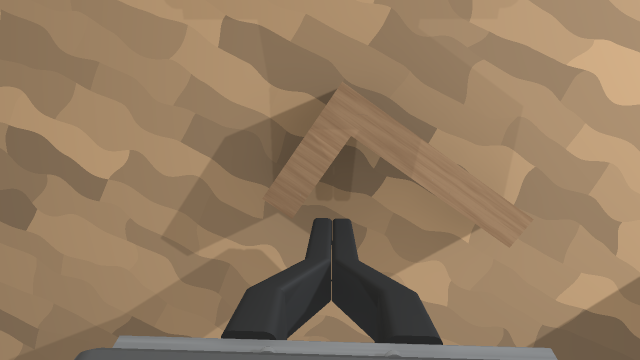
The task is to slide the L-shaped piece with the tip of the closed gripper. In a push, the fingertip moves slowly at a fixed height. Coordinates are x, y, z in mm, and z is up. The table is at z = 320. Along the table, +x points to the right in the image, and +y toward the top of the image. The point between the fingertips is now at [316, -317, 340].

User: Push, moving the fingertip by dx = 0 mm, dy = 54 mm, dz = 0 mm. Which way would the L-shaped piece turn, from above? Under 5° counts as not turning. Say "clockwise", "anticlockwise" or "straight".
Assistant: clockwise
